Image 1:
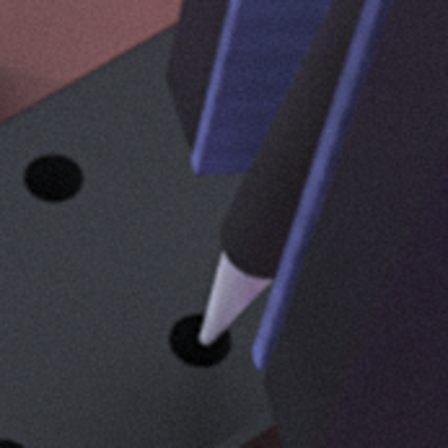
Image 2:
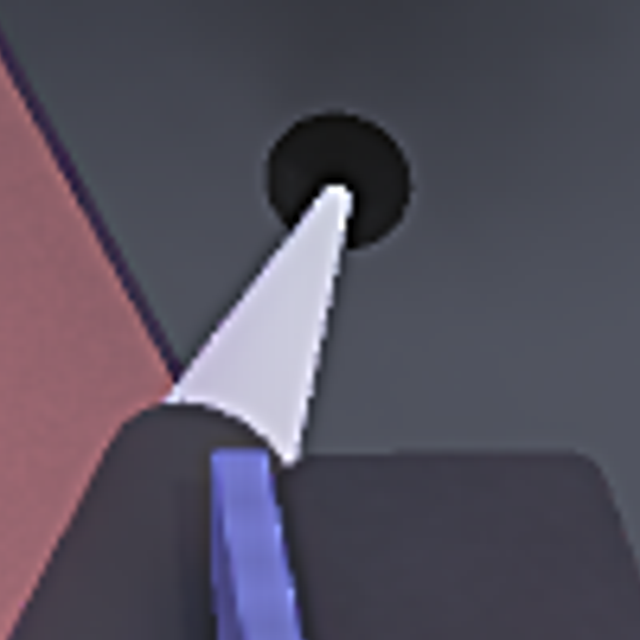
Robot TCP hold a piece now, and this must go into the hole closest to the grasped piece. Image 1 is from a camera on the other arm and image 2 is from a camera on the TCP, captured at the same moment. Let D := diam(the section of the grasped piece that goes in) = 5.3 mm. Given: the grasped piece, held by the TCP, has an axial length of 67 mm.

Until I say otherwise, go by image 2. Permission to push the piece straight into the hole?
Not yet. Tilt the piece's back end 11 degrees to the right and 3 degrees nearer to the camera, pivoting on its tip. Shift the piece 0.5 mm nearer to the camera. Then push it straight in.
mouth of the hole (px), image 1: [200, 340]
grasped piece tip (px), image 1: [206, 338]
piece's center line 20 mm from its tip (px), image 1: [258, 246]
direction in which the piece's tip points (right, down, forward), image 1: [-0.07, 0.25, 0.96]
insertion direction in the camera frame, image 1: [0.00, 0.43, 0.90]
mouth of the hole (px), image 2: [337, 181]
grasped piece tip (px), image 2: [337, 197]
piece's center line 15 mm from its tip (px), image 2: [246, 396]
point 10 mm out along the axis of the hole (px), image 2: [332, 301]
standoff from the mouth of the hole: 0.3 mm
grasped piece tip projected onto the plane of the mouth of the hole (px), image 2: [337, 194]
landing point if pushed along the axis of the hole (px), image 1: [206, 340]
